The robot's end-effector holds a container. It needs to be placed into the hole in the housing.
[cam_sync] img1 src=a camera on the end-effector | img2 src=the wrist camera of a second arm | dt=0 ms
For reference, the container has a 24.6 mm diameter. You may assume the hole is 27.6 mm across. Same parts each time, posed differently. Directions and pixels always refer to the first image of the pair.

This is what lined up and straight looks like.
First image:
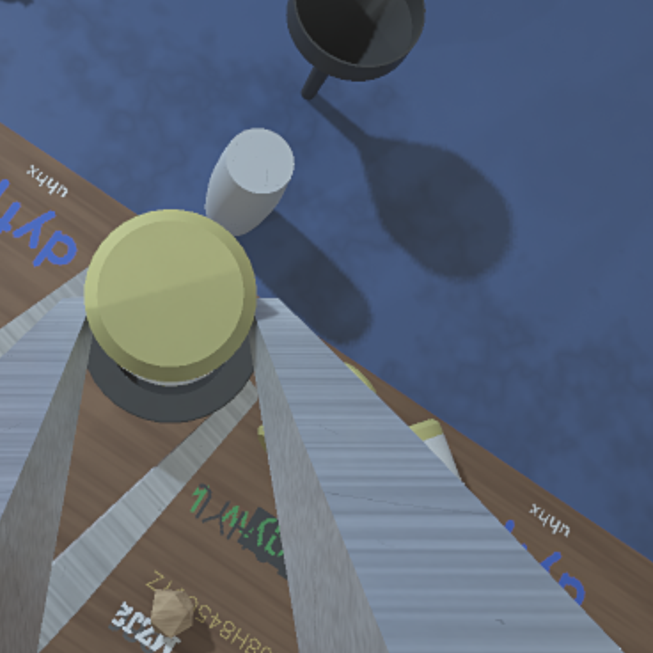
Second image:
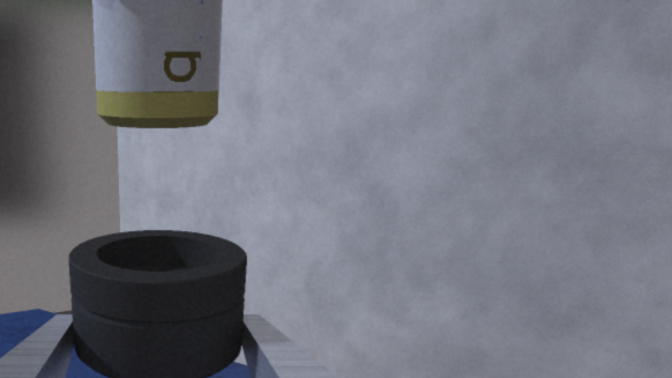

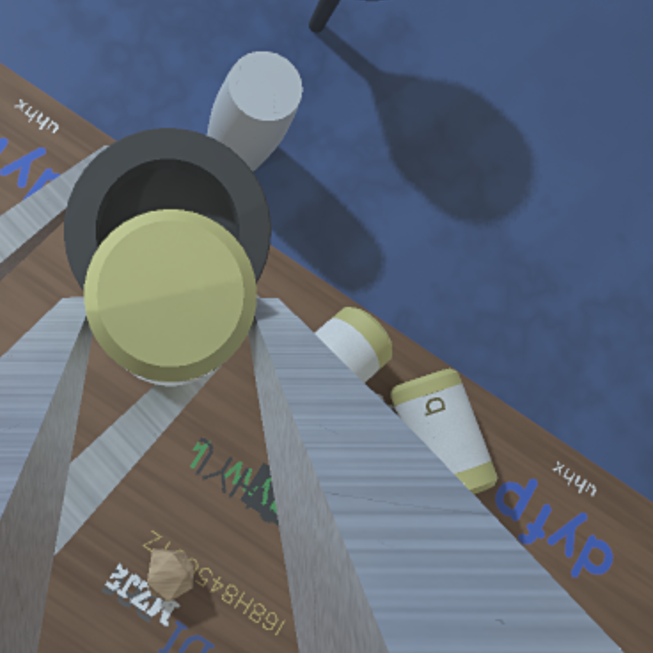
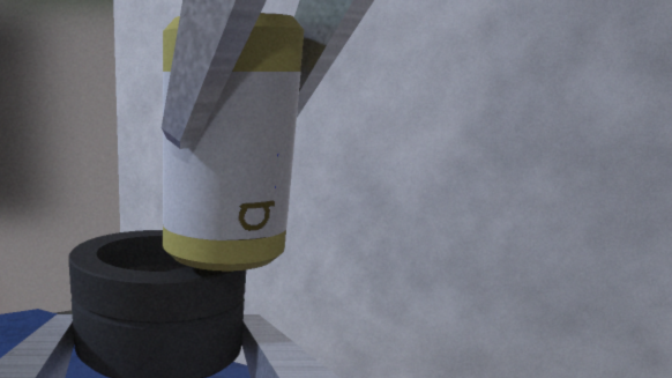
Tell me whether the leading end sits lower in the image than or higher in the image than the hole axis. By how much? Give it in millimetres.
lower, 18 mm
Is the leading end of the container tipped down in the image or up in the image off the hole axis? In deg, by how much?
0 degrees
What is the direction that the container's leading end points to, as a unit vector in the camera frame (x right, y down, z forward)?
[0.01, 0.05, 1.00]
